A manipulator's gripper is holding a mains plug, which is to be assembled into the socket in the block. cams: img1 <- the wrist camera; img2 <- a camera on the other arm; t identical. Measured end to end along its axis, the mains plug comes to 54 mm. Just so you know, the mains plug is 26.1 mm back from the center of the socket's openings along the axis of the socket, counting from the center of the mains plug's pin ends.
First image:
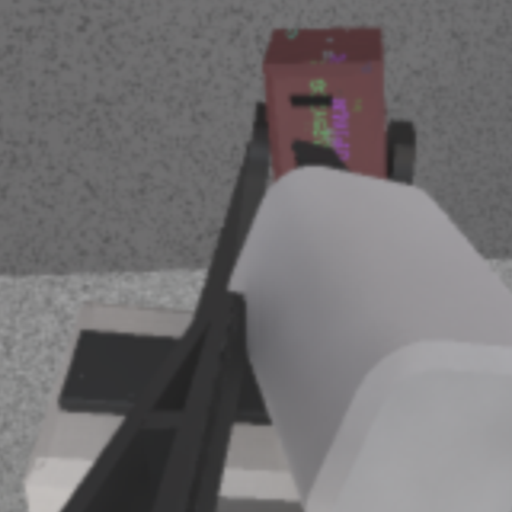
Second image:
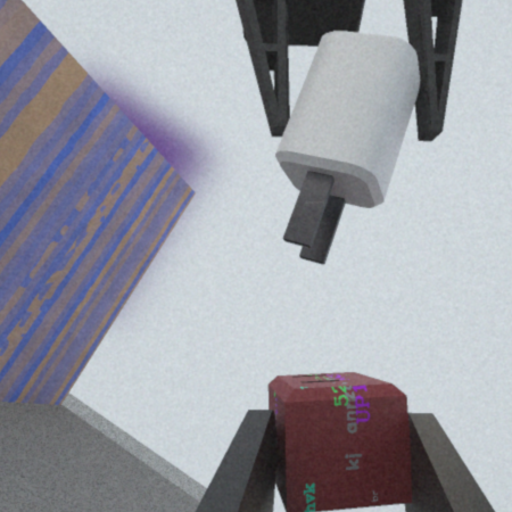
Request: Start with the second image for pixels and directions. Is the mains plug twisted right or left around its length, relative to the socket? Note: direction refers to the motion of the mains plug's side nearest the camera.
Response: Left
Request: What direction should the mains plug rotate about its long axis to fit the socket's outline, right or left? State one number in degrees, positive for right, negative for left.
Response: 26
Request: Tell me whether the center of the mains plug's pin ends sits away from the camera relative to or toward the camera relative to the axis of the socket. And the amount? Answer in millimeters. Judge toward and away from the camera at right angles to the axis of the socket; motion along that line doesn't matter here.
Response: Away, 5 mm
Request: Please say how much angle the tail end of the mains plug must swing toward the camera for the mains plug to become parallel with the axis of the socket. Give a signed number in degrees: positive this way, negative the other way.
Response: 5
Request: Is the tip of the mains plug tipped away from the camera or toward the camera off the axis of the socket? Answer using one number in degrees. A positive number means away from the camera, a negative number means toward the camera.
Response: -5
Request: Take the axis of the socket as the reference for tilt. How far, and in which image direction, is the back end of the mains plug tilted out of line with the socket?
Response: 21° to the right
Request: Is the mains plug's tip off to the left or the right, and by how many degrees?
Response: The left, 21°
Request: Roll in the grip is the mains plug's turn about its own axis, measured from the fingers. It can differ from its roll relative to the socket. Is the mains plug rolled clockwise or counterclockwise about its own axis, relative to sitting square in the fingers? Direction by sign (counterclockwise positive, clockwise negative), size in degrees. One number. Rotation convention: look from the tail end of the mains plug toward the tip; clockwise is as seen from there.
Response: -26
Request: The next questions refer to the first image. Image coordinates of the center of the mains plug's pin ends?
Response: x=295, y=184
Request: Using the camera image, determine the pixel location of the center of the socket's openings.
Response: x=313, y=132
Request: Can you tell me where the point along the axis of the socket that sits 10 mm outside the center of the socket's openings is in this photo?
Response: x=309, y=161
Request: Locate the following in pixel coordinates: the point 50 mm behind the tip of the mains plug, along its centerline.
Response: x=439, y=430
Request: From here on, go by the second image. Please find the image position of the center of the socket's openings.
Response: x=314, y=378
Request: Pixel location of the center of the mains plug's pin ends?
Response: x=304, y=253
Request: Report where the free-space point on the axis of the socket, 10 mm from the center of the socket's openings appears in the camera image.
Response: x=312, y=327
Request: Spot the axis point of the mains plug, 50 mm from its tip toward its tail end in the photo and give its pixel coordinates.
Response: x=368, y=70
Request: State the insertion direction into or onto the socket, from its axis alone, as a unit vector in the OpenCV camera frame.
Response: [0.03, 0.97, -0.25]
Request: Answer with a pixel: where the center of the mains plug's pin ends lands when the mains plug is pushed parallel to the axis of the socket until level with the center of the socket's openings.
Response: x=307, y=376
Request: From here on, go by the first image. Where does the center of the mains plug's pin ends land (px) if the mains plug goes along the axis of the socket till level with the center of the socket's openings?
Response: x=309, y=104
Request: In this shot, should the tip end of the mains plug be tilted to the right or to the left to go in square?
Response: It should be tilted to the right.
